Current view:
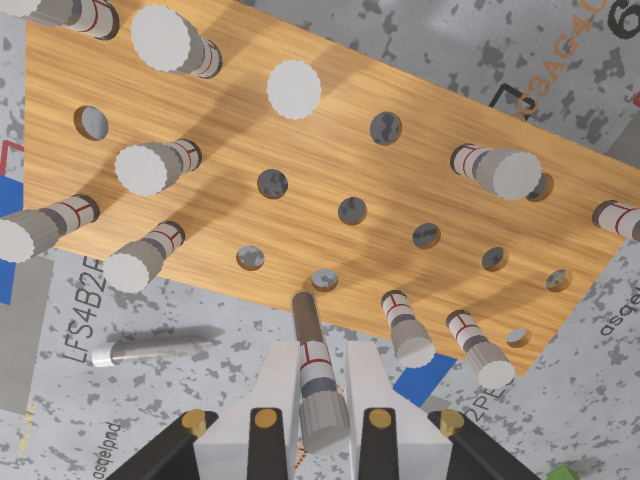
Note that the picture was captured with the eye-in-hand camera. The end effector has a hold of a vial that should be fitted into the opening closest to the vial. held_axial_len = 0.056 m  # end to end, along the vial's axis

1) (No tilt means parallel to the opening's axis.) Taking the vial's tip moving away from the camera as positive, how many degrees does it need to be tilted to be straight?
7°
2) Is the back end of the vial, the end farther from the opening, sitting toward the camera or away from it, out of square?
Away from it
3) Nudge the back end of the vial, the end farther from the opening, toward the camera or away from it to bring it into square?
Toward the camera
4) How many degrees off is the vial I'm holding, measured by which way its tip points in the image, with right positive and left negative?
-8°
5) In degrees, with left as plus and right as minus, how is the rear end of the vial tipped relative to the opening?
-8°
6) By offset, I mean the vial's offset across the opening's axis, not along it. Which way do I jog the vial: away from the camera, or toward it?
toward
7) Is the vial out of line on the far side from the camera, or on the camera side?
On the far side from the camera, 5.5 mm.
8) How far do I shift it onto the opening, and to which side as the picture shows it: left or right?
9.1 mm to the right
